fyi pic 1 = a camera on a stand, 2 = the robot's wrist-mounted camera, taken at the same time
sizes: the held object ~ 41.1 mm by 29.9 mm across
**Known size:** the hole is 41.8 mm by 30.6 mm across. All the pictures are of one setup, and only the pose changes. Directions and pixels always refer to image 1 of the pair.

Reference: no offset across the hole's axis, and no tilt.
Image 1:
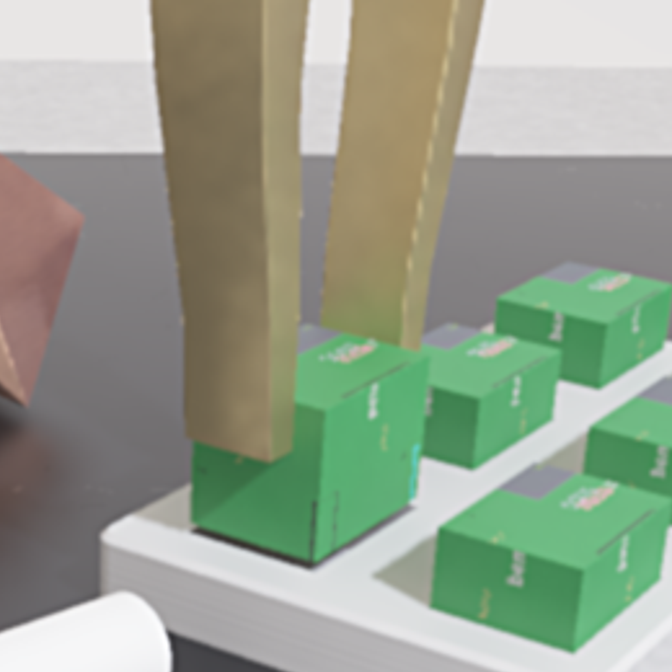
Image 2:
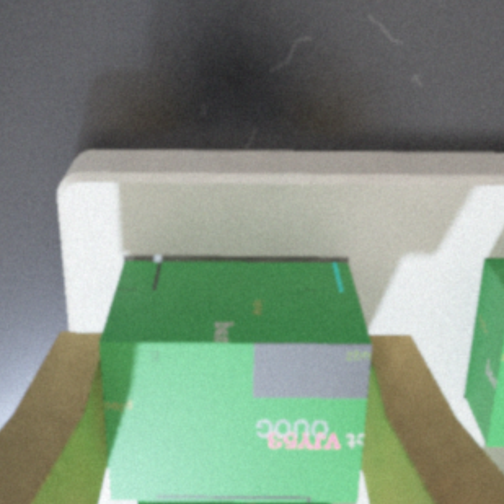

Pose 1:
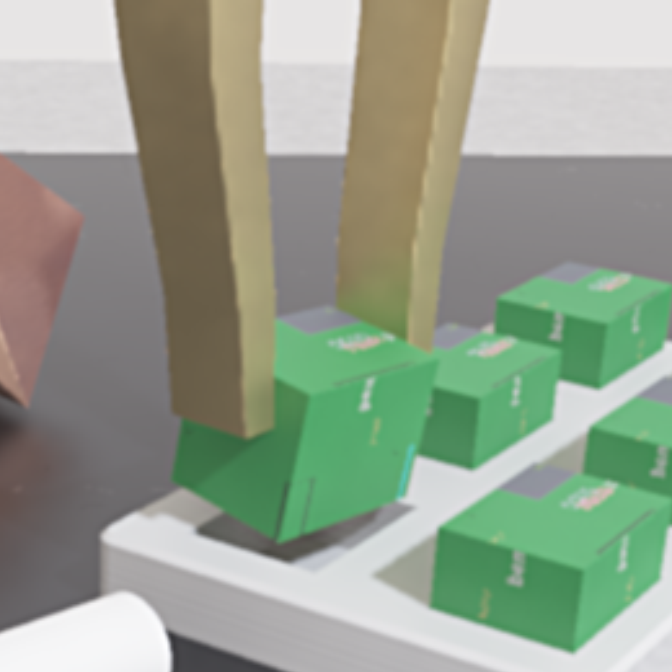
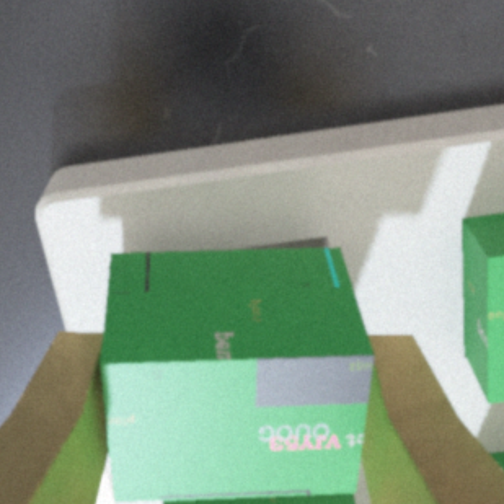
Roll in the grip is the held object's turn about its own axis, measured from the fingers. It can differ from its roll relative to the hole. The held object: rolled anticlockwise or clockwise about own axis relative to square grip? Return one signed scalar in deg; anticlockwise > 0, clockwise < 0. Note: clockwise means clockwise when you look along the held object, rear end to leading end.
0
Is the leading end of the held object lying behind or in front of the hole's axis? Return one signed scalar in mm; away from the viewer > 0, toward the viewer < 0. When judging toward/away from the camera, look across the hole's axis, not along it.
2.0
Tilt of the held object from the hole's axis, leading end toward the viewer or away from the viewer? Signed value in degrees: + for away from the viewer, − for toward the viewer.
2
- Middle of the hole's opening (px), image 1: [305, 519]

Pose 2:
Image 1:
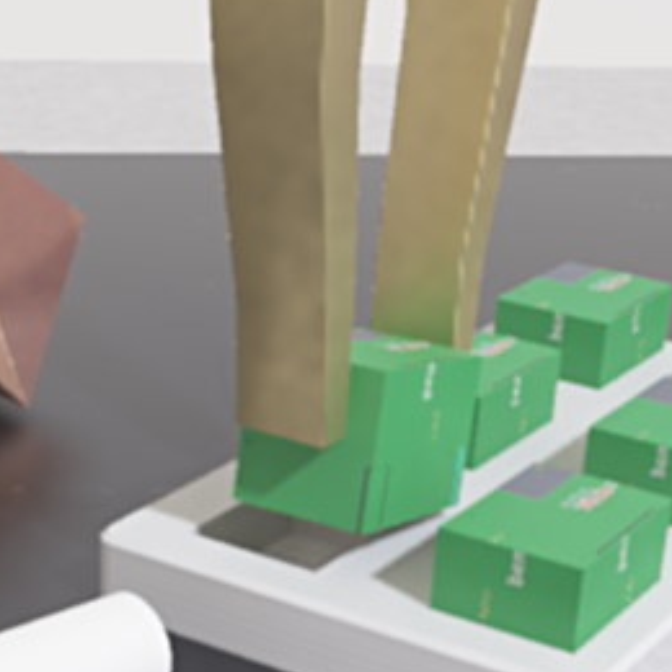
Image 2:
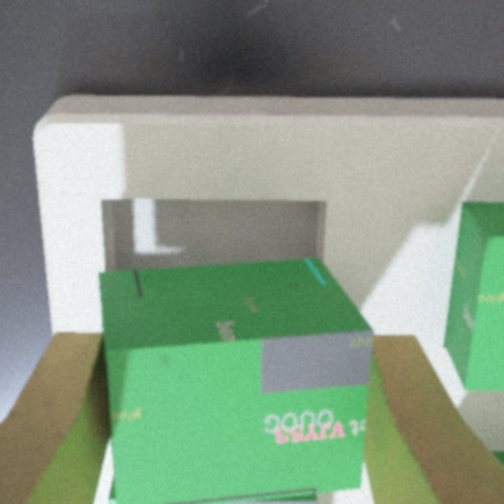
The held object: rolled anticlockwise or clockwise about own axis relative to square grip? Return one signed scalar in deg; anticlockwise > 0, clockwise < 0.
0
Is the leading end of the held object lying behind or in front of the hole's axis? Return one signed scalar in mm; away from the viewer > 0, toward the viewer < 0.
-5.2
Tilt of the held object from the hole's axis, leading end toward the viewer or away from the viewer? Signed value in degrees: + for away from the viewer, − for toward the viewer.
-10
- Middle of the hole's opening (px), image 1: [305, 519]

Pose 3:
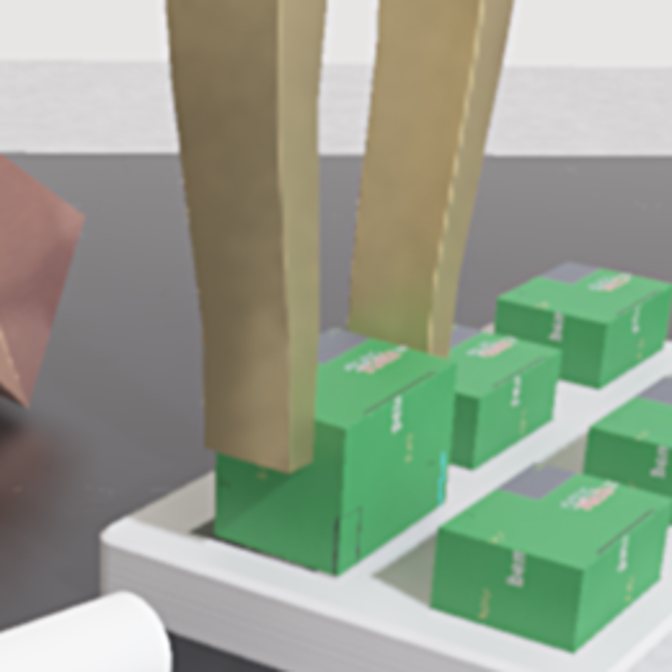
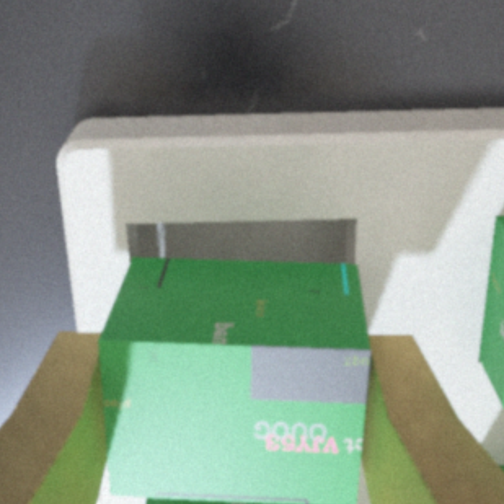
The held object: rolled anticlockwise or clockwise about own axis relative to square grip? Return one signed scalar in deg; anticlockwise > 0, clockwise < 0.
0
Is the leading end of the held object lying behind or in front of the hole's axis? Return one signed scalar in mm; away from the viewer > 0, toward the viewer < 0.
-3.3
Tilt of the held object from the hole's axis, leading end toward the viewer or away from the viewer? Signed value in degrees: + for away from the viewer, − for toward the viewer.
3
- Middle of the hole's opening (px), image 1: [305, 519]

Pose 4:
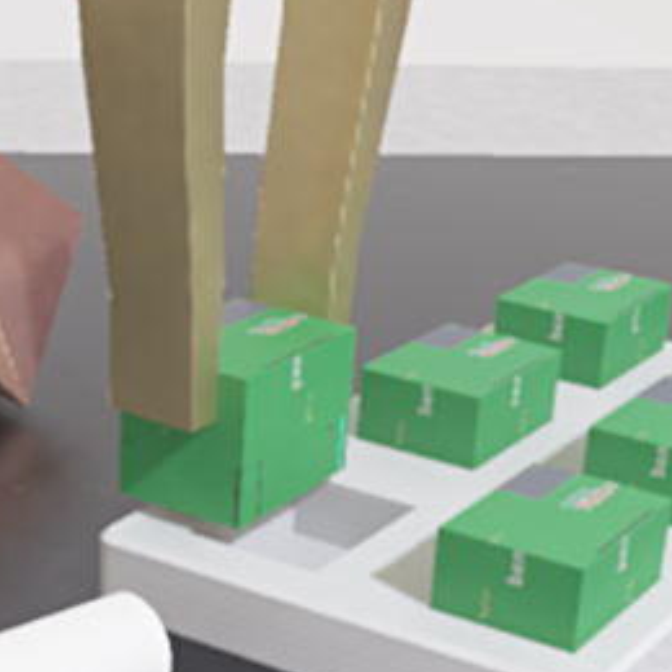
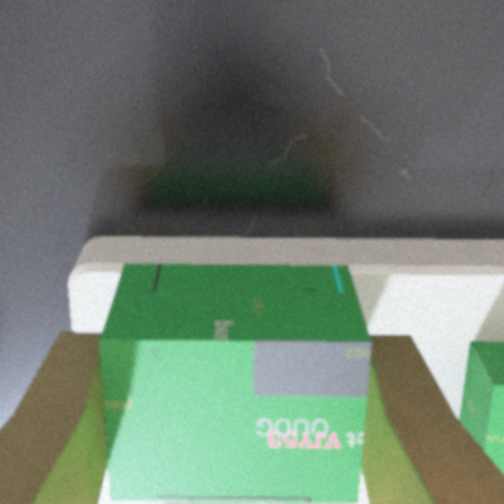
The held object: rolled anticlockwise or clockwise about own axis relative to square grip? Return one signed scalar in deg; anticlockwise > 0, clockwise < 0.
0
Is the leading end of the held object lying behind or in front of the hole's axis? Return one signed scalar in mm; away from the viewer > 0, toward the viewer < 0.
9.1
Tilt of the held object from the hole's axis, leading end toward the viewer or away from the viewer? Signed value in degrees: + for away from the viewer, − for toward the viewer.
0
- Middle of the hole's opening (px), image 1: [305, 519]
